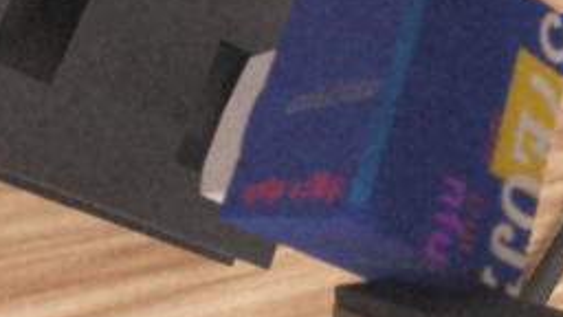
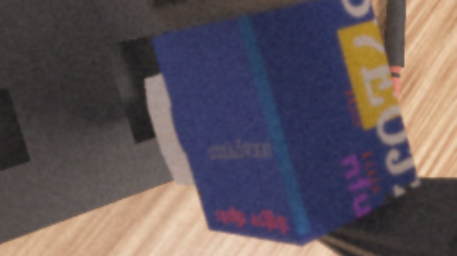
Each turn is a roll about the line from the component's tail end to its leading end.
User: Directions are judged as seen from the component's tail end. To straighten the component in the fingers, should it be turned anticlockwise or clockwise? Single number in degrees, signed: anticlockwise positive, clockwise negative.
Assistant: 24.6

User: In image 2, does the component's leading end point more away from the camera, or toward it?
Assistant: Away

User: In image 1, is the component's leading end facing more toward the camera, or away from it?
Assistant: Away
